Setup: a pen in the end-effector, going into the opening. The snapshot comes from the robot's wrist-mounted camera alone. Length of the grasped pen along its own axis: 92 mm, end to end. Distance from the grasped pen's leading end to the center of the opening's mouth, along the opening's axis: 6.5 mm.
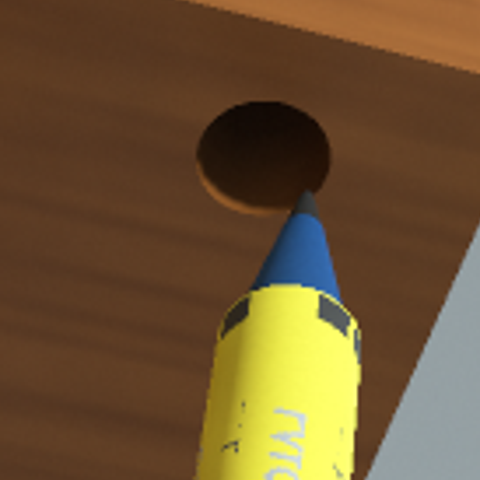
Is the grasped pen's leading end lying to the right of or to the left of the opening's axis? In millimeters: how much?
right, 2.9 mm

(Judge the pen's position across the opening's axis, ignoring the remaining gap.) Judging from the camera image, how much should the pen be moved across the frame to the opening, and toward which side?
2.9 mm toward the left
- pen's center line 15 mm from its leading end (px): [290, 331]

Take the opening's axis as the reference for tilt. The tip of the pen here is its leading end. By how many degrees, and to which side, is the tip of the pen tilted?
5° to the right

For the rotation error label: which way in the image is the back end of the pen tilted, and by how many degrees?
Left, 5°
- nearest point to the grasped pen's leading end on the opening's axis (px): [264, 214]
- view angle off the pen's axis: 33°
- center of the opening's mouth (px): [263, 159]

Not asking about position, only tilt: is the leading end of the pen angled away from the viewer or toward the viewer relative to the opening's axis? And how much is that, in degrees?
away, 2°

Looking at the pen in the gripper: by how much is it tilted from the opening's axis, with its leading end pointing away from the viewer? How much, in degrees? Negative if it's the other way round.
2
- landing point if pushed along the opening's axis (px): [304, 141]
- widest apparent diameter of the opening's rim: 135 px
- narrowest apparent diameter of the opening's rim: 114 px

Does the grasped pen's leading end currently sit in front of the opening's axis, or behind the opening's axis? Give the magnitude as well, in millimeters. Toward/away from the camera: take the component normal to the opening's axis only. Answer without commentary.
in front, 1.3 mm

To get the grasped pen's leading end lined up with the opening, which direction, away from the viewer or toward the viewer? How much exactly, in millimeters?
away, 1.3 mm
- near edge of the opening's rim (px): [260, 100]
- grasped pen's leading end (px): [307, 196]
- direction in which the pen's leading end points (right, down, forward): [0.10, -0.69, 0.71]
